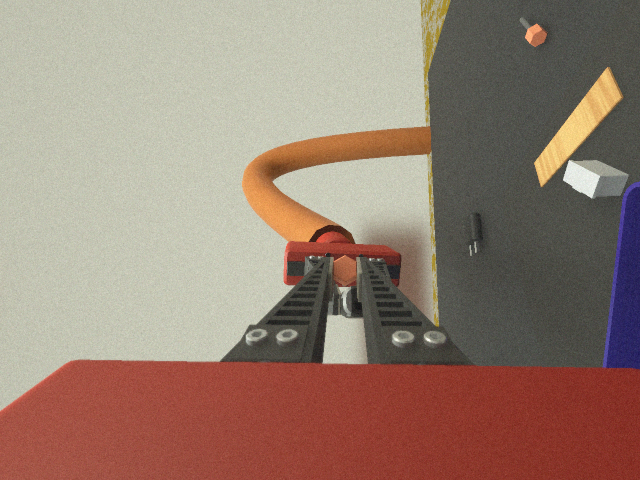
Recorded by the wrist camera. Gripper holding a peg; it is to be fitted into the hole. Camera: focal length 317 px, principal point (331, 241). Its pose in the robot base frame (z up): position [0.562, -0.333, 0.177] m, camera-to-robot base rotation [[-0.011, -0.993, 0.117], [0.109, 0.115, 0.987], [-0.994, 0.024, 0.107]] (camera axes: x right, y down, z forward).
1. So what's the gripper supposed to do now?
Swing the peg's rear end 9° to the right, pivoting on its tip. Shift the peg 9.4 mm to the right and 14.2 mm toward the bottom of the picture. Then guide it straight in.
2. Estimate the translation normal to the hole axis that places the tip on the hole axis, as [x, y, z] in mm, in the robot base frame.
[-14.3, -0.2, -9.3]
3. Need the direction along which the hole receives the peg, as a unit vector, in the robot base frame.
[-0.16, 0.96, 0.22]
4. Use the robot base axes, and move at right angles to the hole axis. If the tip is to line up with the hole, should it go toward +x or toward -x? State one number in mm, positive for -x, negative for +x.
14.3
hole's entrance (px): (359, 305)
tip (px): (345, 283)
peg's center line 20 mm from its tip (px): (345, 277)
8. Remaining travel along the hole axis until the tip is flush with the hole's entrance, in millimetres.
Can't tell exactly when looking along the axis: probably 0 to 7 mm. A side view would settle it.
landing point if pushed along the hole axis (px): (344, 283)
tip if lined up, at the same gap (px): (359, 305)
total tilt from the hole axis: 9°
